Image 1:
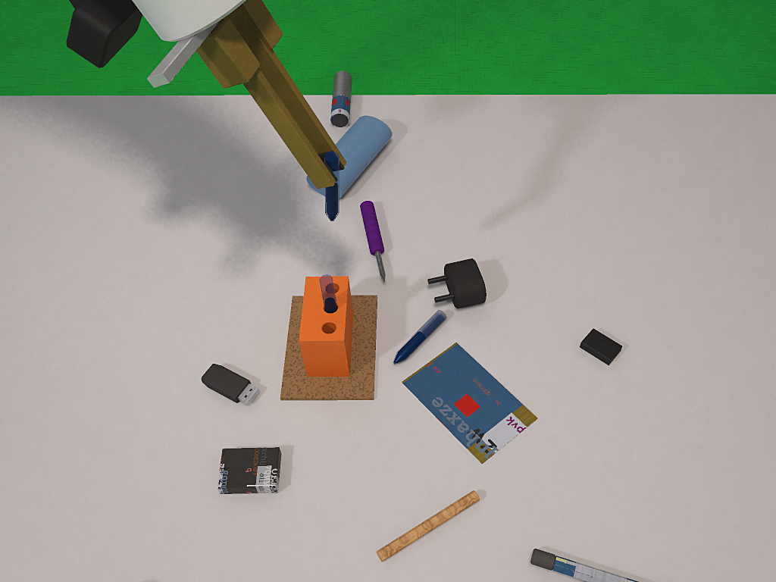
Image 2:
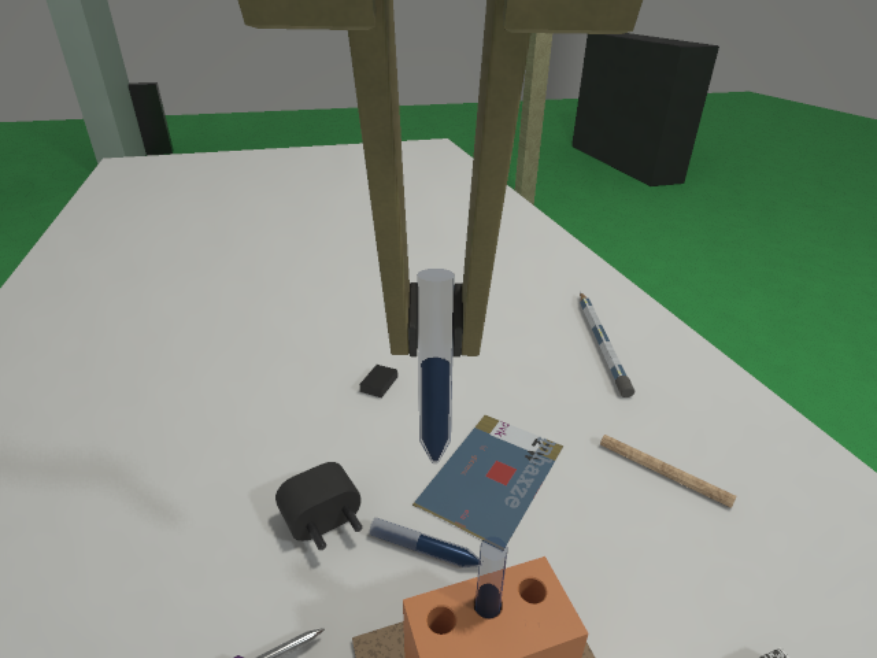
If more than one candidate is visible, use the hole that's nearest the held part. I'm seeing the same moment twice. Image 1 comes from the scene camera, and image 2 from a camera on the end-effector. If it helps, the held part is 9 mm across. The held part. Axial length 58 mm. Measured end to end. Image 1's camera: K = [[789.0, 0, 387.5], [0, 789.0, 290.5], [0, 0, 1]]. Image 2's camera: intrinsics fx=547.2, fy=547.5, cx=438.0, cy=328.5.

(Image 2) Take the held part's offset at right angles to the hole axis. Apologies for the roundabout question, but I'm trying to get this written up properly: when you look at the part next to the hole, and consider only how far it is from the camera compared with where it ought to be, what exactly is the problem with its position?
It's too far from the camera
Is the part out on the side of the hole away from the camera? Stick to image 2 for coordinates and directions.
Yes
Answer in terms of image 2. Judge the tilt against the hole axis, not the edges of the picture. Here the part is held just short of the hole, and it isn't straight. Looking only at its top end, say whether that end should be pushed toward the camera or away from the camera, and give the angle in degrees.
Toward the camera, 5.8°
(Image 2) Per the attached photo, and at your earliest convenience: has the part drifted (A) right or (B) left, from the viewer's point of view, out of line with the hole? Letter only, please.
B
